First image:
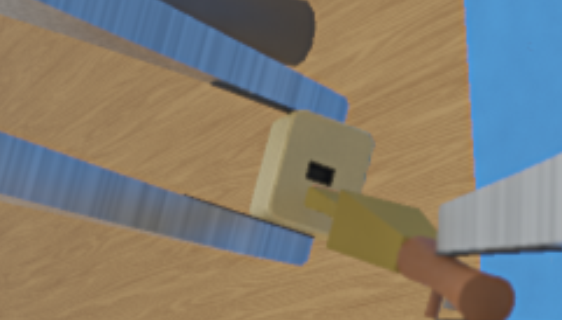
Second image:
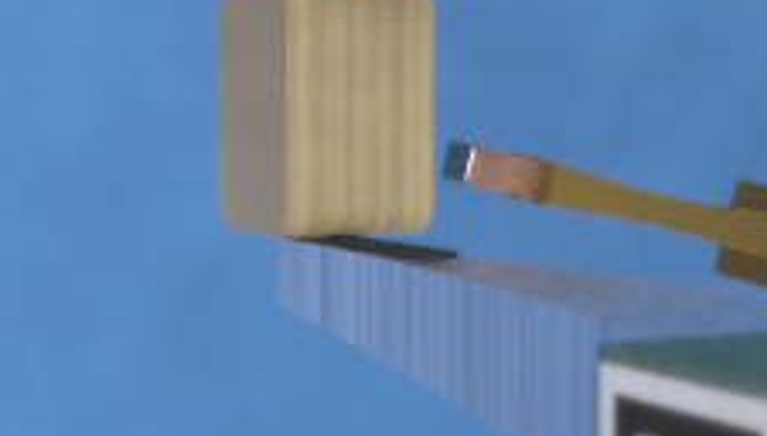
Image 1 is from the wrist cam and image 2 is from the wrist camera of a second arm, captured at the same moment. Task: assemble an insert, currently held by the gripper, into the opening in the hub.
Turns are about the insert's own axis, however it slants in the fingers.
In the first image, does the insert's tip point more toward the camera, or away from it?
Away
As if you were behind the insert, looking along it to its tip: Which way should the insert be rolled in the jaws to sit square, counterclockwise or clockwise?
Counterclockwise
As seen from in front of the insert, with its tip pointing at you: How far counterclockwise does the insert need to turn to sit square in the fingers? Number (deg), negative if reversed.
-11
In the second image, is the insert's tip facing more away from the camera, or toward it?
Toward
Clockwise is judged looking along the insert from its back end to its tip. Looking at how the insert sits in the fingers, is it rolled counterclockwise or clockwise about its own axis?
Clockwise
